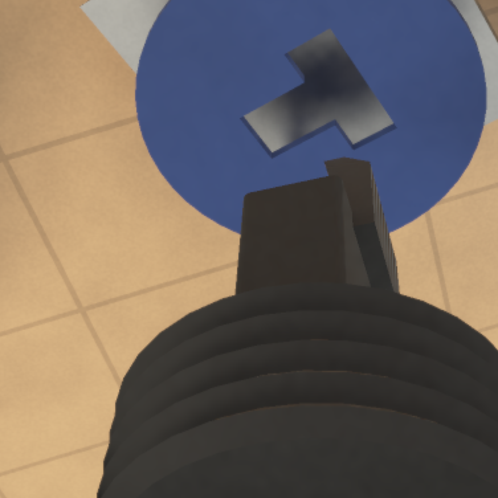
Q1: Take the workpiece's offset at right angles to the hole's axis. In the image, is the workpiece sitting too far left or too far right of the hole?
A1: Right

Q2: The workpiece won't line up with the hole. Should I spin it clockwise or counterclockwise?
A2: Spin it 18° counterclockwise.

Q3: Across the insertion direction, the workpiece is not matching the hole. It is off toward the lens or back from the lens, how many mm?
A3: Back from the lens, 3.2 mm.
